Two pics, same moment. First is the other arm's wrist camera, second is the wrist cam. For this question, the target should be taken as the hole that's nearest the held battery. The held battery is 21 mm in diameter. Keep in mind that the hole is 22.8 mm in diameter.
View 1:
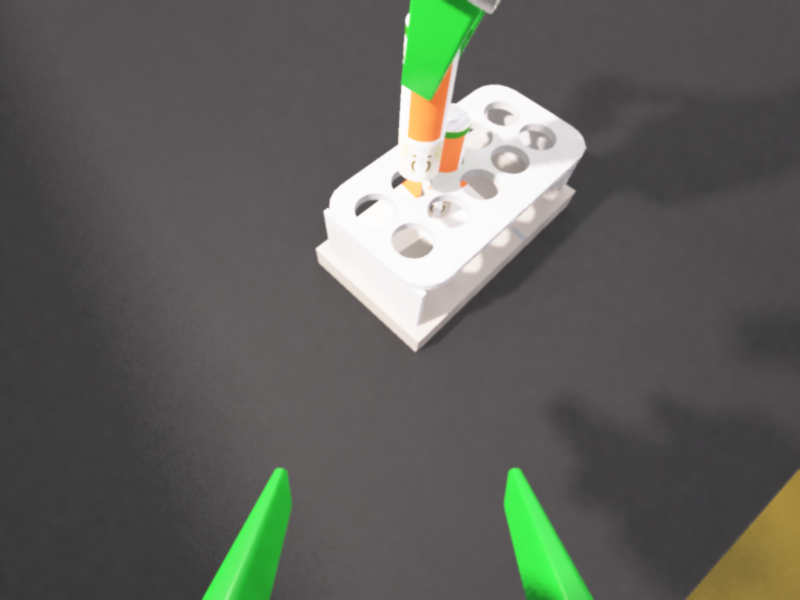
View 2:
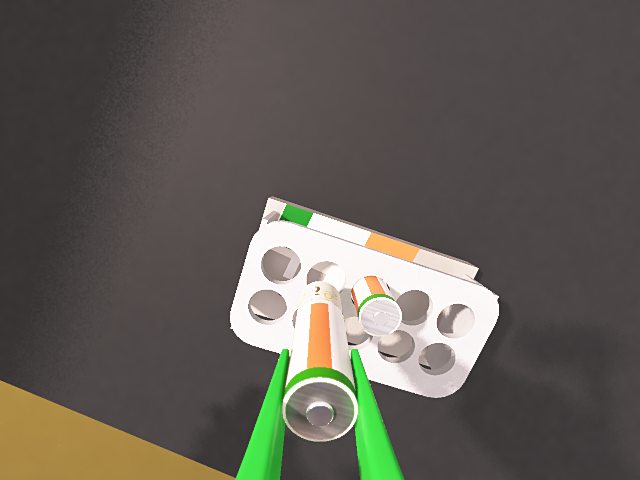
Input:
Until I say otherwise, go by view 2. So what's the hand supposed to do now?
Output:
Move the held battery 3.7 mm right and 4.1 mm toward the camera. Then slide it straight in.
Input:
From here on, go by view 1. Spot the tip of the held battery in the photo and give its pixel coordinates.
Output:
(418, 166)
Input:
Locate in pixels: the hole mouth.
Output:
(411, 182)
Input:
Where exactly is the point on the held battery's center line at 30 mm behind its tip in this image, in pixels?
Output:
(424, 116)
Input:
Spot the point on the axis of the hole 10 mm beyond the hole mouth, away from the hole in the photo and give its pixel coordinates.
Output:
(412, 169)
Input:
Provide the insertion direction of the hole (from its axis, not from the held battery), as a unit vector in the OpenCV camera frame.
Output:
[-0.04, 0.45, 0.89]
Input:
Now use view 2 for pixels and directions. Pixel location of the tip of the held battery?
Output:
(320, 300)
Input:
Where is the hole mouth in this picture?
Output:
(326, 280)
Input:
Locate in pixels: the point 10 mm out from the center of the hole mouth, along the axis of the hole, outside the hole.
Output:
(326, 286)
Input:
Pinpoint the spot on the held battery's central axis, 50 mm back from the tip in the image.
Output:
(320, 363)
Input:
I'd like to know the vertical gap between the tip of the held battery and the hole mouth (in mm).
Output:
17.1 mm
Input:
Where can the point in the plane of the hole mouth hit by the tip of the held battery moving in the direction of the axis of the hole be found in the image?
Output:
(320, 287)
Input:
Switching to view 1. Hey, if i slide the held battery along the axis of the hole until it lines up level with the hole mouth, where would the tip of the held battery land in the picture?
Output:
(415, 189)
